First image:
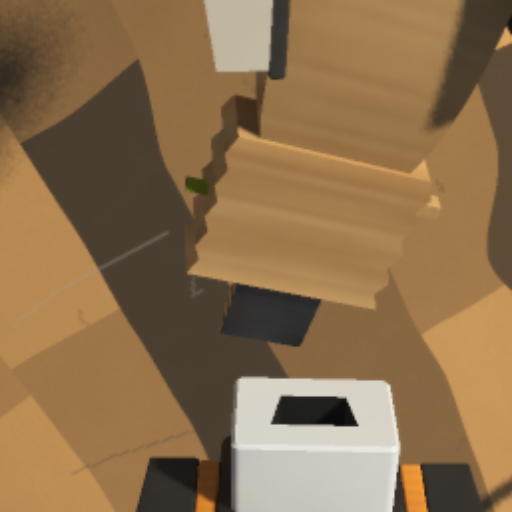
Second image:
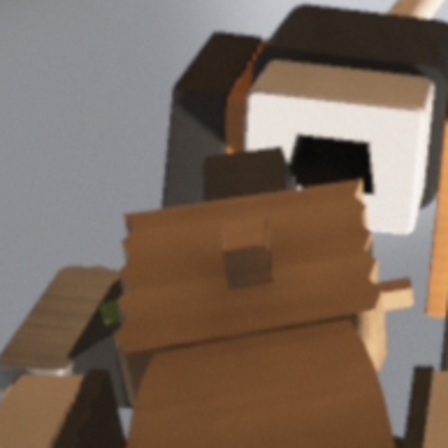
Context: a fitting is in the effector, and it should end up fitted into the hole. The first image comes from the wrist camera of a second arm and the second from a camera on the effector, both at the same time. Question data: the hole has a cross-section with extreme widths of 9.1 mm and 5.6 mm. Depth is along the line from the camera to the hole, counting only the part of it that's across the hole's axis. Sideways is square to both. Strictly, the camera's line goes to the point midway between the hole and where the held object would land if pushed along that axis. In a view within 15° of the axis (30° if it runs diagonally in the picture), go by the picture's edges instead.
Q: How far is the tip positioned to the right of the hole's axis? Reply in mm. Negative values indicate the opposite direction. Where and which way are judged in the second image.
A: -6.5
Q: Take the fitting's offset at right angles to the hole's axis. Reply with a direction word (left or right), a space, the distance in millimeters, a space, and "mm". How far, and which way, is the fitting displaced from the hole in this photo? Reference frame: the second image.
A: left 6.5 mm
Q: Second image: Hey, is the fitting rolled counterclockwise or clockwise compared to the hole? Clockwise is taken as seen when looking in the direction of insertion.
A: Counterclockwise
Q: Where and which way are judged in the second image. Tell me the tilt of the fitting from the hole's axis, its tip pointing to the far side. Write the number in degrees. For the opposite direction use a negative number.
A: -6.3
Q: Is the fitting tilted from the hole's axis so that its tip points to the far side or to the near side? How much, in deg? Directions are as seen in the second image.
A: Near side, 6.3°
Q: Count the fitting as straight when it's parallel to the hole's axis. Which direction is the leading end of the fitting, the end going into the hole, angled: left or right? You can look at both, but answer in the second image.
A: left
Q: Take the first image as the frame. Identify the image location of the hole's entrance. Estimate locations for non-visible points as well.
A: [313, 410]
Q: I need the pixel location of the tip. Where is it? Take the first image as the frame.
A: [257, 323]
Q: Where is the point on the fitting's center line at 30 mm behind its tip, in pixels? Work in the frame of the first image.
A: [367, 54]
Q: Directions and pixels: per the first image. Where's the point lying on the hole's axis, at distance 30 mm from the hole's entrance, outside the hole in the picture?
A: [330, 121]
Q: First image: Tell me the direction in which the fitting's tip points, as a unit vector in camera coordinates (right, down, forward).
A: [-0.30, 0.61, 0.73]
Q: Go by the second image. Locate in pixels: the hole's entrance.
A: [331, 164]
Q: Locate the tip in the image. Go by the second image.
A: [246, 172]
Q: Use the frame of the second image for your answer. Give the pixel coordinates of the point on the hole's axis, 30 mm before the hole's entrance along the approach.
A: [254, 337]
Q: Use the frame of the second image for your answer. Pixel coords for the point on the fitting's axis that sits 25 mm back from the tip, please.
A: [259, 393]
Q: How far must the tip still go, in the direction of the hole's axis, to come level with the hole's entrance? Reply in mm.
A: 8.8 mm
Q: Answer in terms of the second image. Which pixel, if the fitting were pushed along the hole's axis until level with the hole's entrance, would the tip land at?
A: [269, 134]
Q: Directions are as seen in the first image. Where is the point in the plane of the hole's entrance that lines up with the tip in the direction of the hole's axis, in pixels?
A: [256, 397]
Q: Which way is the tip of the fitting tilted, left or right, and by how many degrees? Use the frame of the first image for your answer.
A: Left, 16.8 degrees
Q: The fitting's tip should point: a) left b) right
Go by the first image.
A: b
